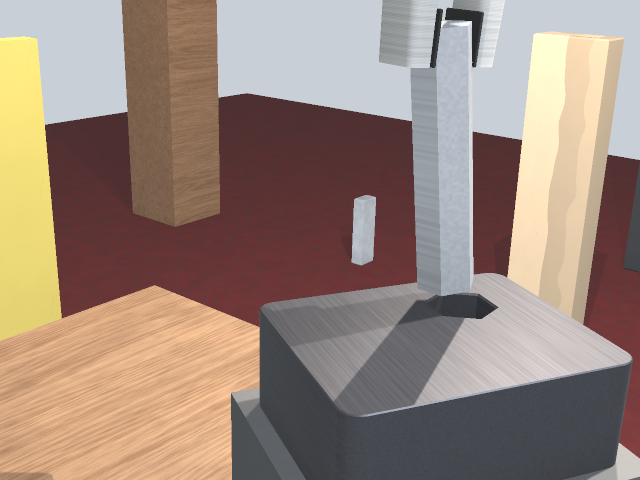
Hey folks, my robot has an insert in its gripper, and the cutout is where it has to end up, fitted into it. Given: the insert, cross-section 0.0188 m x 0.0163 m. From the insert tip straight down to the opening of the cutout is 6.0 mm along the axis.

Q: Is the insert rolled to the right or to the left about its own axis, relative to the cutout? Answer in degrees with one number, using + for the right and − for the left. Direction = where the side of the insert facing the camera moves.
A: 22
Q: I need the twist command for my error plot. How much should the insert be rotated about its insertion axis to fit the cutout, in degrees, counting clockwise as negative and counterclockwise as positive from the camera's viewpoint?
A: -22°
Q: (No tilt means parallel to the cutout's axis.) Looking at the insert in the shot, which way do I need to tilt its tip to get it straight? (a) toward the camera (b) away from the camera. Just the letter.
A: a
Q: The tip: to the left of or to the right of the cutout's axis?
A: left
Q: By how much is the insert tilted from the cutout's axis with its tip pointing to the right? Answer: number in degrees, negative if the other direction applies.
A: 5
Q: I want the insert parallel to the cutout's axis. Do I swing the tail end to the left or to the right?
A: right
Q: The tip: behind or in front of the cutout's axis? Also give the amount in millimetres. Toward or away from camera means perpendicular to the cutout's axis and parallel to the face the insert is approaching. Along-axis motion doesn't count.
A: behind, 1.4 mm
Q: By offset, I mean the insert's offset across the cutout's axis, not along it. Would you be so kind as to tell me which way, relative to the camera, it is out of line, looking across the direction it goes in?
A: Away from the camera
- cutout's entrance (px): (461, 304)
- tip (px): (445, 283)
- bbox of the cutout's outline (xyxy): [428, 291, 494, 317]
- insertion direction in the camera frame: [-0.02, 0.94, 0.33]
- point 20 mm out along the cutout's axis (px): (466, 244)
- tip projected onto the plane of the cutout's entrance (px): (444, 301)
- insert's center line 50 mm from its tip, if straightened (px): (458, 126)
